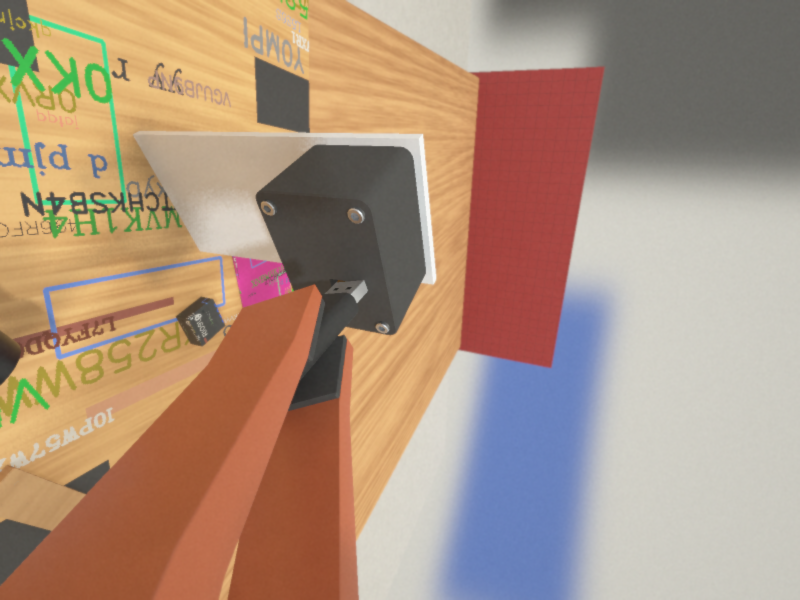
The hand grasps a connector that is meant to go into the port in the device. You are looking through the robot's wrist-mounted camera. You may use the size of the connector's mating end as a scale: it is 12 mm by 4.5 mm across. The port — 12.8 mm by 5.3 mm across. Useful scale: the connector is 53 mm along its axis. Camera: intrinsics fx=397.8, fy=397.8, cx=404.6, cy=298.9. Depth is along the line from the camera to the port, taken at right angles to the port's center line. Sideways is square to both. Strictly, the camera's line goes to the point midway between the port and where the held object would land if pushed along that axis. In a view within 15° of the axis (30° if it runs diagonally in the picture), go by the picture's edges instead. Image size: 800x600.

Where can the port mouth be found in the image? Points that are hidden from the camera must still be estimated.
[346, 286]
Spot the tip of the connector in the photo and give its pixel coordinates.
[352, 286]
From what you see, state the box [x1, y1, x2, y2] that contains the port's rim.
[329, 278, 363, 294]
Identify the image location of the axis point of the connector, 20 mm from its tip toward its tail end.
[322, 316]
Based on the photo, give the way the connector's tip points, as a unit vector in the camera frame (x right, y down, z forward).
[0.36, -0.51, 0.78]
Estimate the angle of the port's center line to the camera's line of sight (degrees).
51 degrees
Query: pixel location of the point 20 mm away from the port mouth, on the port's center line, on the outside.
[319, 325]
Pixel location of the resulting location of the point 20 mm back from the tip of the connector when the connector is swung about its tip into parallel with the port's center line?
[325, 326]
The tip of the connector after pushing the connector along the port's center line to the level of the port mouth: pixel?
[353, 285]
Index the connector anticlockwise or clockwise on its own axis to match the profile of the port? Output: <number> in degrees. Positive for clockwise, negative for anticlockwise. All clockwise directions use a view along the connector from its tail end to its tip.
13
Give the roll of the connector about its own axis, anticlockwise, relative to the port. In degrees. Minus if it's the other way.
13
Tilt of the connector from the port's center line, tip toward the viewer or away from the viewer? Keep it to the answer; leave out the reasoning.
Away
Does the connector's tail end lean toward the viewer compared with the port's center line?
Yes
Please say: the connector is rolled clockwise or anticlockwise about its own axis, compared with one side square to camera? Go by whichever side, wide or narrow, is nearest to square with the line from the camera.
Clockwise
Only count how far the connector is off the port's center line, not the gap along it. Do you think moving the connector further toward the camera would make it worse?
Yes
